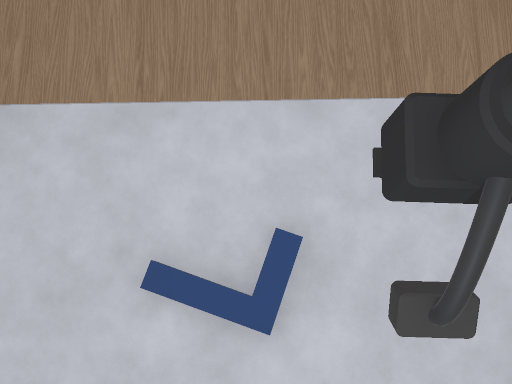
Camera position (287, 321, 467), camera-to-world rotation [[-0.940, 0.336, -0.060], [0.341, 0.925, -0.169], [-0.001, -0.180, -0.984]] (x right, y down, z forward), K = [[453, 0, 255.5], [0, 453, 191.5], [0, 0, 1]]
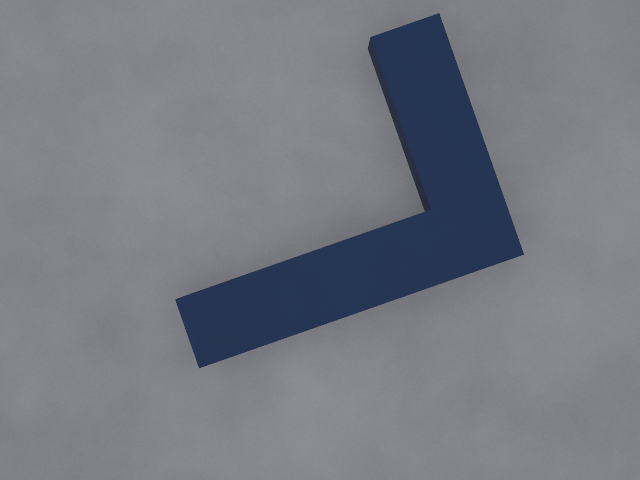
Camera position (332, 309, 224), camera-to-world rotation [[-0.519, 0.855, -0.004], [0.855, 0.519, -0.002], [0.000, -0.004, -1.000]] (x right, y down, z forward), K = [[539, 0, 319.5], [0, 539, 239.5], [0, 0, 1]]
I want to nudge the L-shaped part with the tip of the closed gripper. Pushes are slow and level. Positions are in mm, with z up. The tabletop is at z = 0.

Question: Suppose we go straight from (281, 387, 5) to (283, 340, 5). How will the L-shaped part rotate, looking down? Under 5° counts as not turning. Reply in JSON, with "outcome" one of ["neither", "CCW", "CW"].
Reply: {"outcome": "CCW"}
